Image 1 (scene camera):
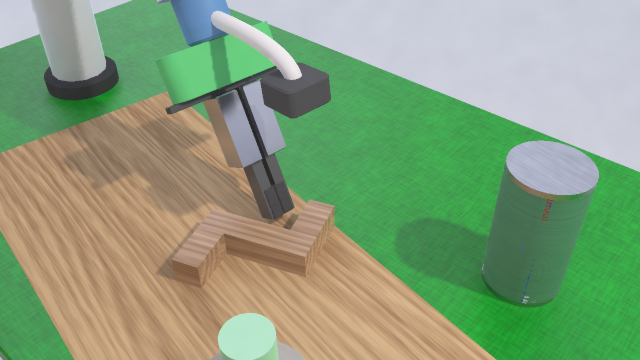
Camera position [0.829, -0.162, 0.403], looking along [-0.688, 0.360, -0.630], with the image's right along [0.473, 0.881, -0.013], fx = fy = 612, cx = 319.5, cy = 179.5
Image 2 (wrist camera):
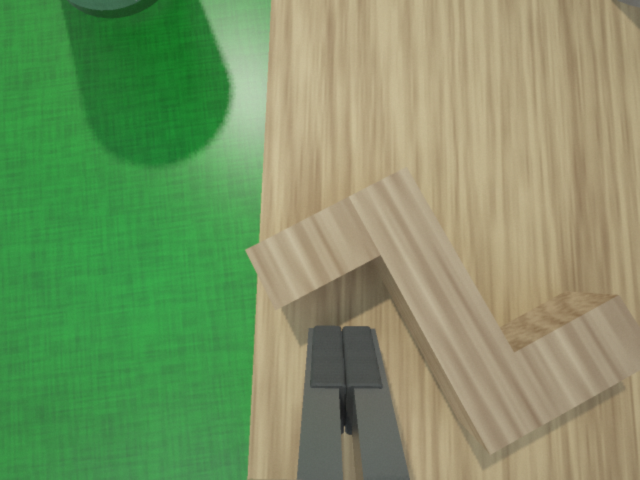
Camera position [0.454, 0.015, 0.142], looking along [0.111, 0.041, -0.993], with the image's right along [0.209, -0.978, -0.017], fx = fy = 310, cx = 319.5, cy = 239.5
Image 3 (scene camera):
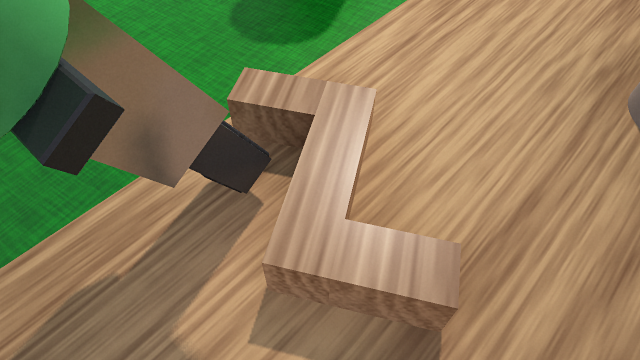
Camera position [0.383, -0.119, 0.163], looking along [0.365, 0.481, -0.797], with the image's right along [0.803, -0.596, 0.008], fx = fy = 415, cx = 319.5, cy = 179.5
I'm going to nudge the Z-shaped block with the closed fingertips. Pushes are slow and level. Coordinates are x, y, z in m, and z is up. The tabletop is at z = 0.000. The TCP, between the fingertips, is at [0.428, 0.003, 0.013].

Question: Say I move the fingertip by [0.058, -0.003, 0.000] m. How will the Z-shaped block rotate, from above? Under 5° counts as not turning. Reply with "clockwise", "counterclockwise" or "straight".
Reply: clockwise
